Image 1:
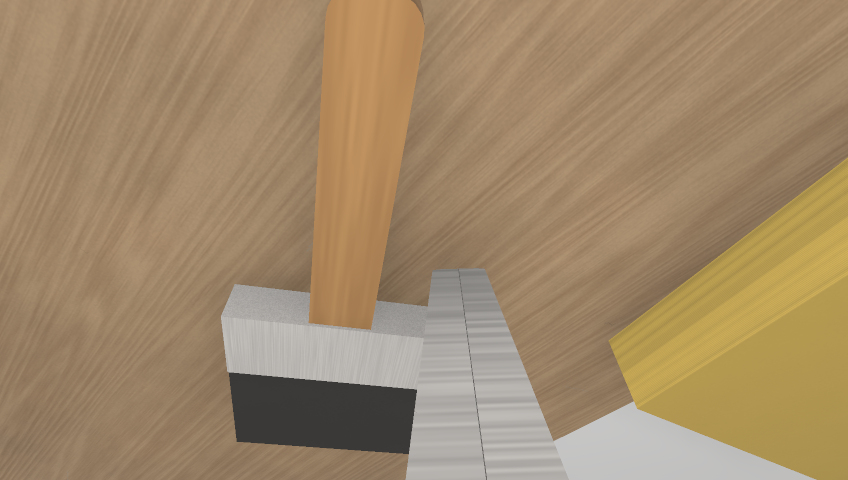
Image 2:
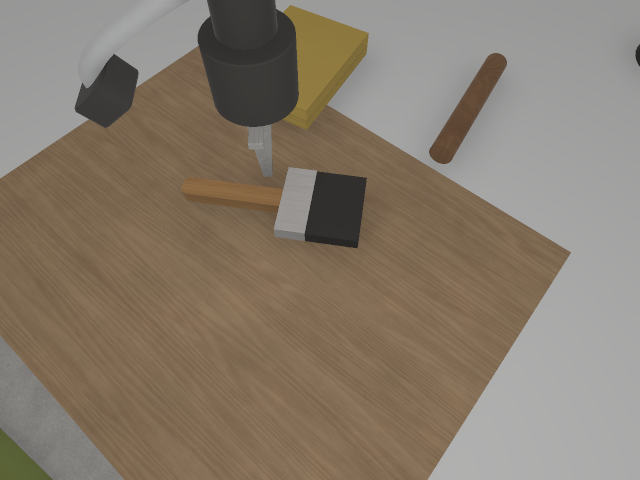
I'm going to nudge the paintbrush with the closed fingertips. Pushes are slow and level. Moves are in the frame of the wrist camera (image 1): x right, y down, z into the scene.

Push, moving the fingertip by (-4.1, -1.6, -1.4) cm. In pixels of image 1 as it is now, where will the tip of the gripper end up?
(301, 219)

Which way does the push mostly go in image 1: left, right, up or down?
left

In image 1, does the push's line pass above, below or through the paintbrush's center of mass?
Above it

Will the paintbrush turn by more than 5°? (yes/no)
yes
